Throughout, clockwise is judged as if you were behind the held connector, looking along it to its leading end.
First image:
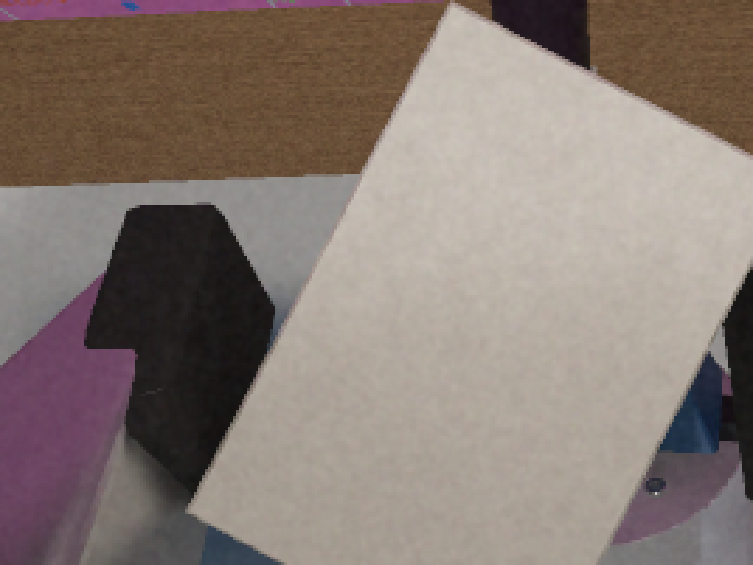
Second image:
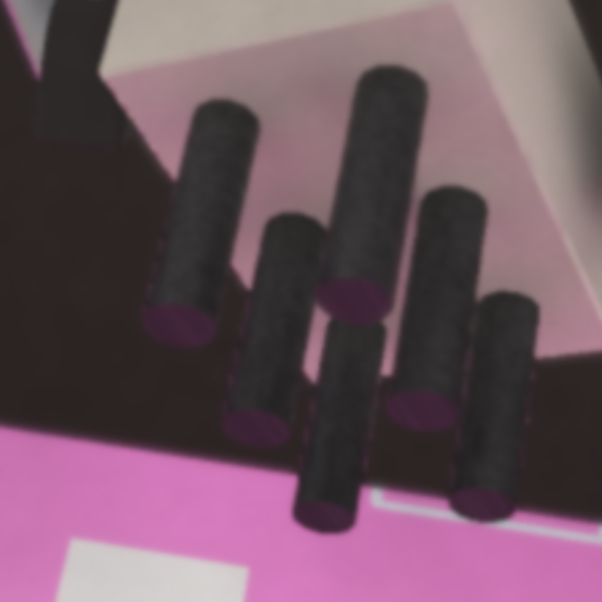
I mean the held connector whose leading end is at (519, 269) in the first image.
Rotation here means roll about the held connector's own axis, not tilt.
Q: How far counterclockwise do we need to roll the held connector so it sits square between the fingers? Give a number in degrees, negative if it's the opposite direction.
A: 28.4

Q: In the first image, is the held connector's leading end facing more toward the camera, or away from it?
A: away

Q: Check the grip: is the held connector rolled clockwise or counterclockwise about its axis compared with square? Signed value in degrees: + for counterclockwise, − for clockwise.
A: -28.4
